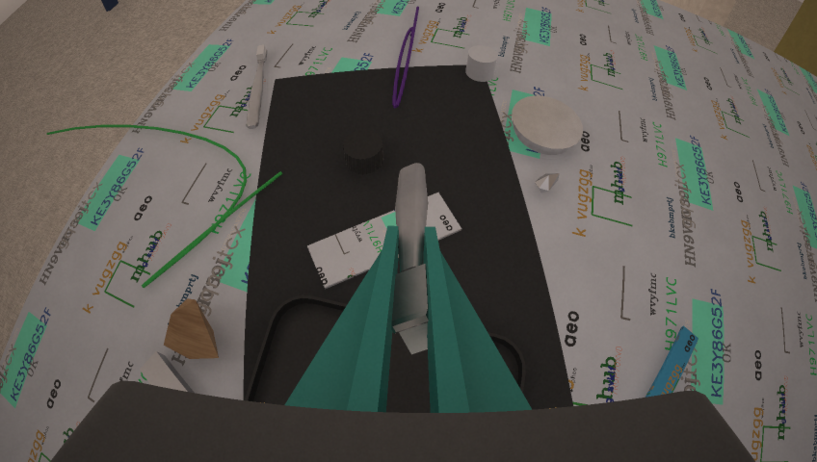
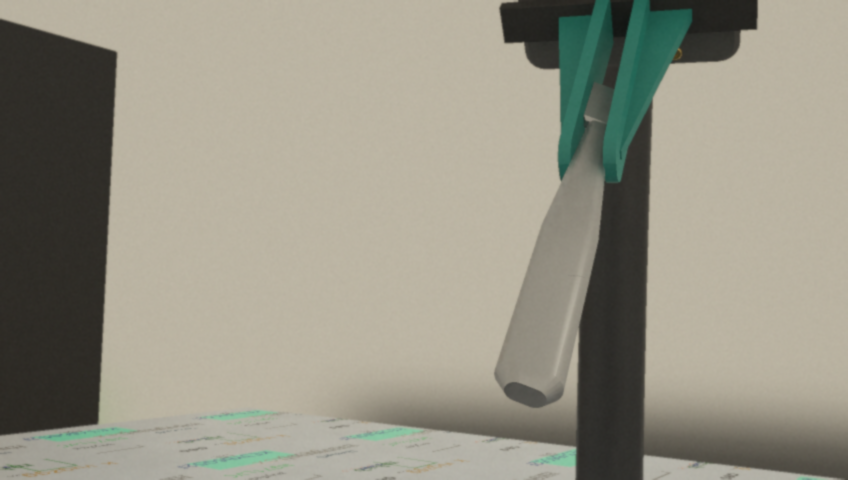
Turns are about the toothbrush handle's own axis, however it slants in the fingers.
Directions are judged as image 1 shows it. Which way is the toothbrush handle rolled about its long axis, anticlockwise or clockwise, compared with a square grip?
anticlockwise

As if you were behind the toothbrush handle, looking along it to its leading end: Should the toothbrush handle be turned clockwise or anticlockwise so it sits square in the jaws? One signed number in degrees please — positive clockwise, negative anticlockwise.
24

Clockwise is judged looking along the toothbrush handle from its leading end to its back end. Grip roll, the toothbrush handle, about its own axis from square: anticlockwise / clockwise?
clockwise

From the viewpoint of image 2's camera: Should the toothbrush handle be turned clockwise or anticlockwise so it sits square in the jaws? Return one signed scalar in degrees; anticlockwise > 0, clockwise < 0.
24

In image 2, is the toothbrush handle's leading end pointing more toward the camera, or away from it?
toward
